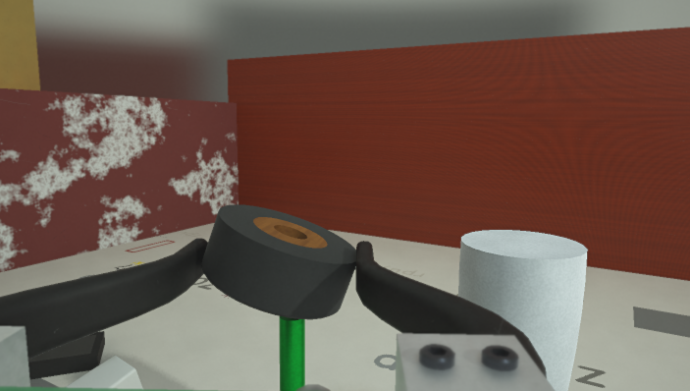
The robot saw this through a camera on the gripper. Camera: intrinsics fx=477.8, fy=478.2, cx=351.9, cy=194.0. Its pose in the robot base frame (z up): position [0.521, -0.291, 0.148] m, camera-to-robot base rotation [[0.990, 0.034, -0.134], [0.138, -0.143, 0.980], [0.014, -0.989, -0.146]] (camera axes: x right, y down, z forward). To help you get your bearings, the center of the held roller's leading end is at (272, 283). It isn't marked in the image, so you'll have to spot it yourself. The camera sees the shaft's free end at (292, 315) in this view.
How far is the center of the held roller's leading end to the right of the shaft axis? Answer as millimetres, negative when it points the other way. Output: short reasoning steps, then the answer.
Bottom at (272, 283), shaft at (292, 315)
Gap along the axis ≈ 8.8 mm
Pushed straight on, it lands at (272, 313)
Its miss has a component of 19.2 px to the left
Scale that way ≈ 3.52 px/mm
Offset = 19.2 / 3.52 = 5.5 mm
Answer: -5.5

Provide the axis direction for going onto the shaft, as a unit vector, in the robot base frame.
[0.00, 0.00, -1.00]

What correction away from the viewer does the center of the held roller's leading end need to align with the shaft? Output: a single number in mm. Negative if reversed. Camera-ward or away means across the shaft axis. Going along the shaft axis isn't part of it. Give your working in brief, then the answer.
Bottom at (272, 283), shaft at (292, 315)
Gap along the axis ≈ 8.8 mm
Pushed straight on, it lands at (272, 313)
Its miss has a component of 3.5 px away from the viewer
Scale that way ≈ 1.37 px/mm
Offset = 3.5 / 1.37 = 2.6 mm
Answer: -2.6

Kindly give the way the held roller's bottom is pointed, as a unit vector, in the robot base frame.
[-0.33, -0.05, -0.94]
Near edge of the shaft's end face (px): (292, 320)
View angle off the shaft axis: 67°
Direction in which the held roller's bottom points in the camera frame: [-0.34, 0.93, 0.14]
